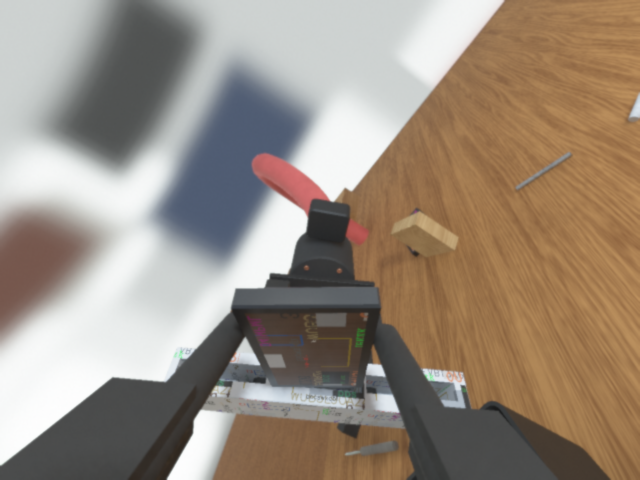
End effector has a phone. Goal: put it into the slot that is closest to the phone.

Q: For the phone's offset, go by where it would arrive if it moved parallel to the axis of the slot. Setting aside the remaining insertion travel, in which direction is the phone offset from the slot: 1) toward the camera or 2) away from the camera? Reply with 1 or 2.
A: 1

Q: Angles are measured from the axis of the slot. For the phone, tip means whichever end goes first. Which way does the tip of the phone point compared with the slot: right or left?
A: Right

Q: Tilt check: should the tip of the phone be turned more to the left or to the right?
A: left

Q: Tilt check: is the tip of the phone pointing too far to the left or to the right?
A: right

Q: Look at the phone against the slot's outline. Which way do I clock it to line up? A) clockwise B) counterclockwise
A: A

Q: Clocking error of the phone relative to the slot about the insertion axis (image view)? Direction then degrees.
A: CCW 3 deg

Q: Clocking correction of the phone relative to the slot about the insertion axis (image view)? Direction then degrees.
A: CW 3 deg

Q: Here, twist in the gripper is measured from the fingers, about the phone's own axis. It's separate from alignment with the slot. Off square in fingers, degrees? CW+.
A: -3°

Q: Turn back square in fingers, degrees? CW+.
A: +3°

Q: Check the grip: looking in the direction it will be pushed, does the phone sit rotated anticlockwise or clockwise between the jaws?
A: It sits rotated anticlockwise between the jaws.
